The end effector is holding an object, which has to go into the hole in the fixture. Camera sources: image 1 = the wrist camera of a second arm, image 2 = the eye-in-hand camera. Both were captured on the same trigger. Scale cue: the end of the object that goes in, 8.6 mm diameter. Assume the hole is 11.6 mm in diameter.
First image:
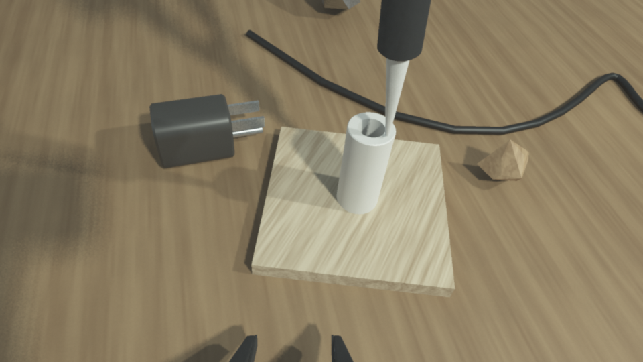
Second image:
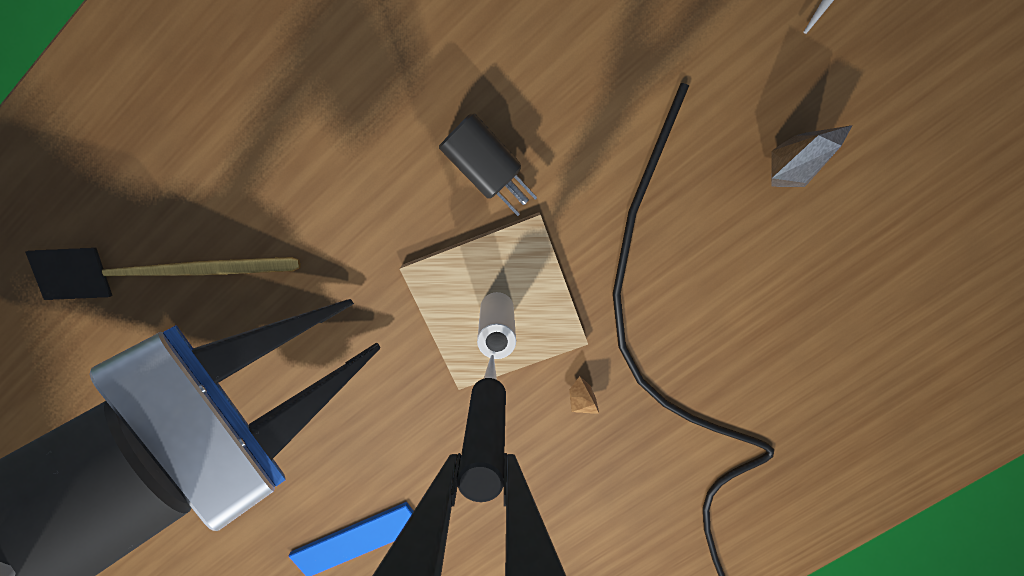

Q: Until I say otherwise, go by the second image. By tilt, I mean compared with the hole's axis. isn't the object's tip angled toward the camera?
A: no

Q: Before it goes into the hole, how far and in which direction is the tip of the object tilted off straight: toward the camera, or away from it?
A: 4° away from the camera

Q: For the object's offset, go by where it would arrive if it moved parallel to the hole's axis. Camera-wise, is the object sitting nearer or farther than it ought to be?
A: farther

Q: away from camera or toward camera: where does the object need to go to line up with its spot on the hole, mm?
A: toward camera, 7.6 mm

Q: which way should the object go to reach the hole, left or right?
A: right

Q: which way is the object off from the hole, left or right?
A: left
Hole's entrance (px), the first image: x=371, y=127
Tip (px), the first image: x=387, y=135
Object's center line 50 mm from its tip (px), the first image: x=403, y=22
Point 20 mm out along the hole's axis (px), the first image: x=379, y=89
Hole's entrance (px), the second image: x=496, y=341
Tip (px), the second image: x=492, y=356
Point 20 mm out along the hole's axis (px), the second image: x=496, y=360
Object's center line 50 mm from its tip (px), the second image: x=487, y=404
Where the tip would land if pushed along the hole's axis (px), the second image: x=492, y=354
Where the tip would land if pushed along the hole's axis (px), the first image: x=386, y=137

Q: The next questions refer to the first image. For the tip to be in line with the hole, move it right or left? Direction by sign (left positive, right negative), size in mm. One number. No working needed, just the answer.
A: 6.8

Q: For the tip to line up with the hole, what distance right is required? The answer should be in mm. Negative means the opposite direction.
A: -6.8
